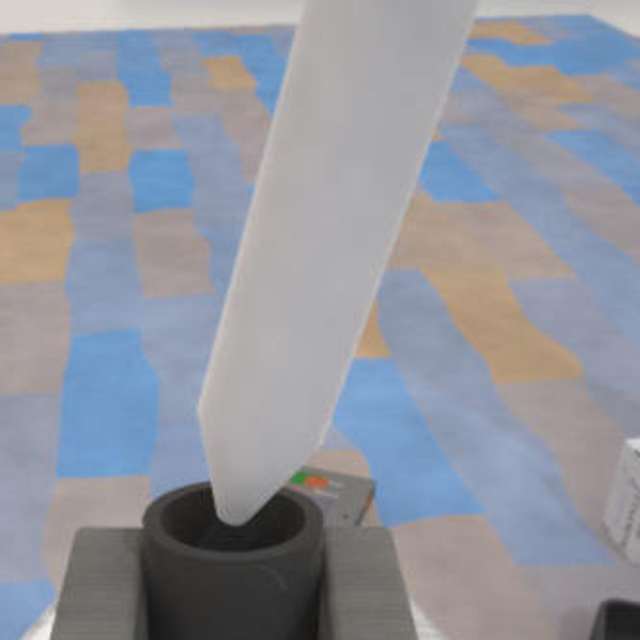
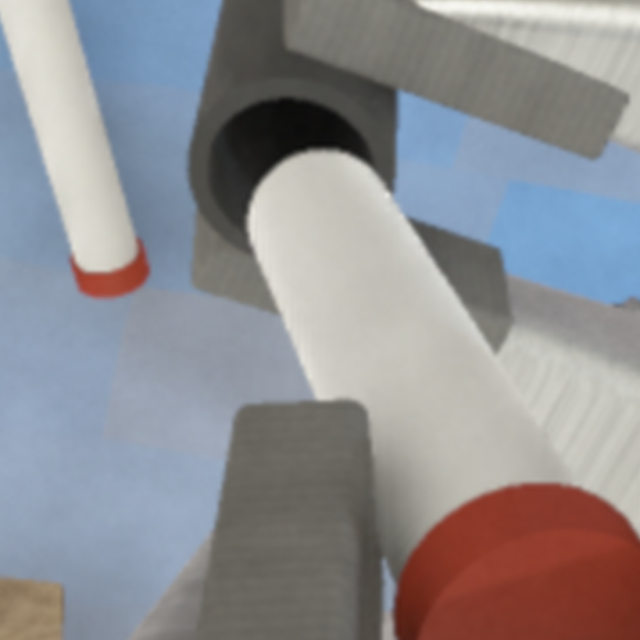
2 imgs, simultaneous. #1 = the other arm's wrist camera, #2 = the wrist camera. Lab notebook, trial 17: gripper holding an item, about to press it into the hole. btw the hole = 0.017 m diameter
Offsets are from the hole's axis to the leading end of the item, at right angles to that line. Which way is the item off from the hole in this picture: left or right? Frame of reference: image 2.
right
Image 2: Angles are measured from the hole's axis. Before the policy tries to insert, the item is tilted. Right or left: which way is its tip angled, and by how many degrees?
Left, 11 degrees
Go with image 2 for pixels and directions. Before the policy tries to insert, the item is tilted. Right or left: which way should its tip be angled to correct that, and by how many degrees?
Right, 11 degrees
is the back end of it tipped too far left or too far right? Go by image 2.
right
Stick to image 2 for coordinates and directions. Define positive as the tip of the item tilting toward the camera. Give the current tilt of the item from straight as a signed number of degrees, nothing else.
-12
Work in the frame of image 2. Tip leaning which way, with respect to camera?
Away from the camera.
